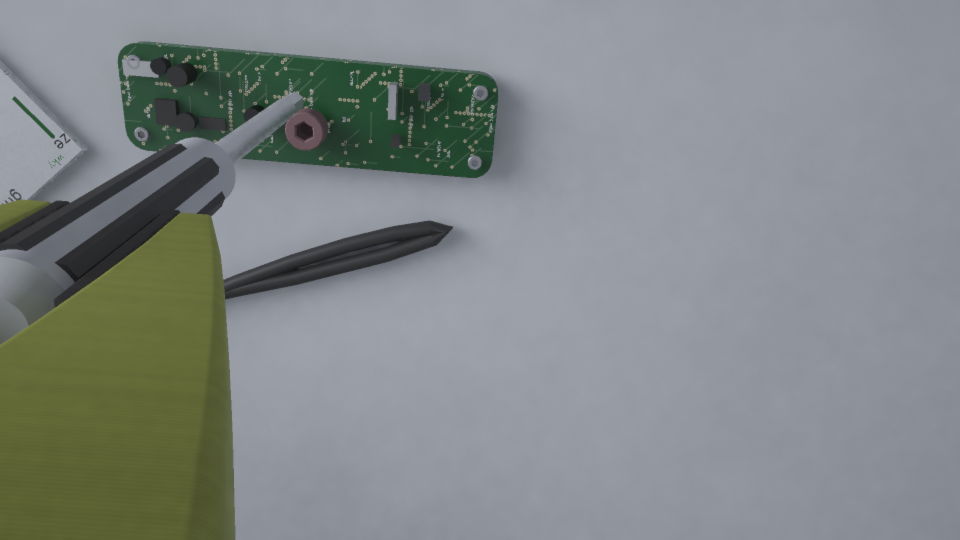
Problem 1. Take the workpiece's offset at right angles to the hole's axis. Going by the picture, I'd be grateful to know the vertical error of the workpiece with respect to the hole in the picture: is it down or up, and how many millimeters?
Up, 14.7 mm
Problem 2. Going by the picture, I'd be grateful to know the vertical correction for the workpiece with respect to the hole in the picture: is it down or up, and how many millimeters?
Down, 14.7 mm
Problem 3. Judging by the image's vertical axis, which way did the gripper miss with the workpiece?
Up
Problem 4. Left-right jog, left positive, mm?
6.0 mm
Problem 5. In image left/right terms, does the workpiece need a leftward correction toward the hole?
Yes
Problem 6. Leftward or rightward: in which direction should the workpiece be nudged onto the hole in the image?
Leftward
